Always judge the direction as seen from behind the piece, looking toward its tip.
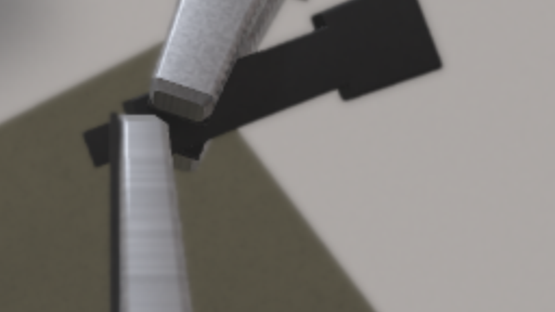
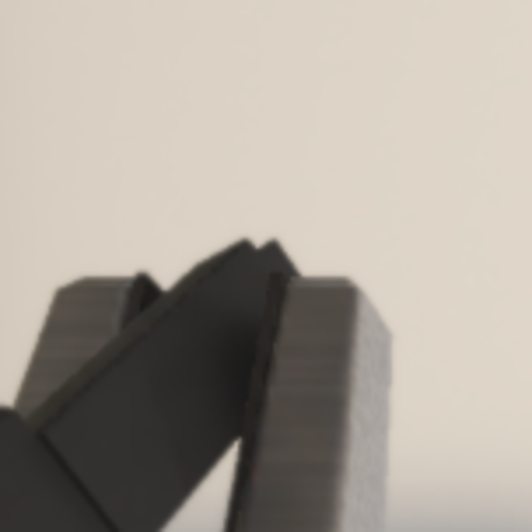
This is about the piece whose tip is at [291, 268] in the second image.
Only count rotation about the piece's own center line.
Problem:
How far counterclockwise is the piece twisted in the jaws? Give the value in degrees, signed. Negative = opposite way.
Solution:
28.9
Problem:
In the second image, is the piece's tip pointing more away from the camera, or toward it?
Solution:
away
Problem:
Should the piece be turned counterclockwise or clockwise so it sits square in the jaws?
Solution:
clockwise
